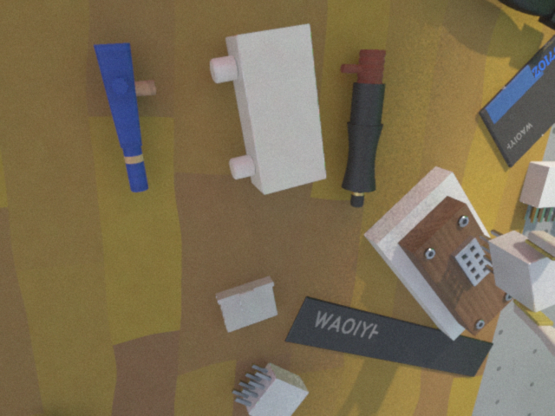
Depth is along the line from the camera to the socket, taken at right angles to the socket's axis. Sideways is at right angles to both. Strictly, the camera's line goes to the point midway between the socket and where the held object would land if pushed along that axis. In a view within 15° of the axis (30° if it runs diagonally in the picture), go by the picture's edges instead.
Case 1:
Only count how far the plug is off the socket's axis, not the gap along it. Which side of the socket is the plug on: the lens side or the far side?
the lens side

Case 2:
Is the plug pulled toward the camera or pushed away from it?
pulled

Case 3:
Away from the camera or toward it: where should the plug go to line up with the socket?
Away from it

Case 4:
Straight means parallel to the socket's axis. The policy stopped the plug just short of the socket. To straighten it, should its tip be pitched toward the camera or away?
Its tip should be pitched toward the camera.

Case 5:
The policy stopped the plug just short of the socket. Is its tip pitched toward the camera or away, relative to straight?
Its tip is pitched away from the camera.

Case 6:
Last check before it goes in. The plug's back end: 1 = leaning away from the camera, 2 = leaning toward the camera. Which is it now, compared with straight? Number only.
2

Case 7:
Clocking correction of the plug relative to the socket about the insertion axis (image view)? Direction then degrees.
CCW 21 deg

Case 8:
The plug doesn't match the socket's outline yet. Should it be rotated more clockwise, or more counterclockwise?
It should be rotated more counterclockwise.

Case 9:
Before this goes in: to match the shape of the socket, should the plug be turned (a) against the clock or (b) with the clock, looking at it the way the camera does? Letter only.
a

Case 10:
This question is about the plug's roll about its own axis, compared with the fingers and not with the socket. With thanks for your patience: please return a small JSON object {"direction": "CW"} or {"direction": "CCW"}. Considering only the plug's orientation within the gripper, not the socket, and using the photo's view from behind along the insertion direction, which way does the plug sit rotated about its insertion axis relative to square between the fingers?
{"direction": "CCW"}

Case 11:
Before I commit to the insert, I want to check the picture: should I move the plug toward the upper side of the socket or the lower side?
Move it toward the lower side in the picture.

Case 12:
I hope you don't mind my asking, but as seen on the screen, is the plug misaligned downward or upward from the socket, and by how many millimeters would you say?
Upward, 8.1 mm
